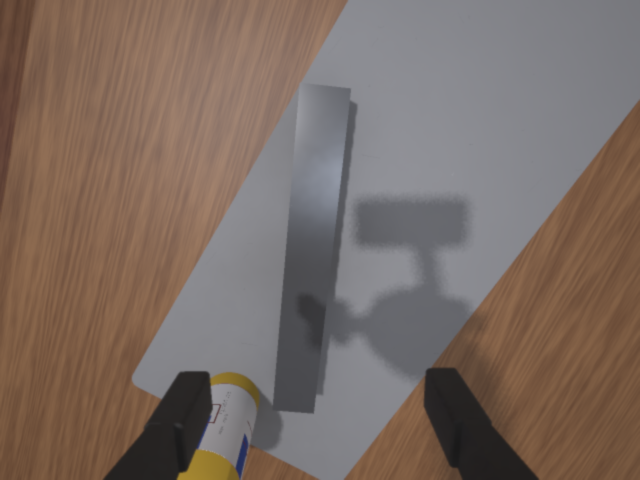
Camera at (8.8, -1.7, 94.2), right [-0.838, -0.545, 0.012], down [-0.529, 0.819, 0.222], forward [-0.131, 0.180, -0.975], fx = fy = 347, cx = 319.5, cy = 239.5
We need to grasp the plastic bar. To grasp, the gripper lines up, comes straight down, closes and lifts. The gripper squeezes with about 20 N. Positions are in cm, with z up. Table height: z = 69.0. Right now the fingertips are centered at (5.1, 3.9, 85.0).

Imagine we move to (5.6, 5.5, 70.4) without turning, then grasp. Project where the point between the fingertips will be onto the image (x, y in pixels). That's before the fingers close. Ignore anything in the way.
(298, 271)

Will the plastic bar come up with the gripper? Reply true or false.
true

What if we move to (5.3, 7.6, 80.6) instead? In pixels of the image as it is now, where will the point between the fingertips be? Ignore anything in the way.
(267, 384)

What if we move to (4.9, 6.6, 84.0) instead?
(280, 428)
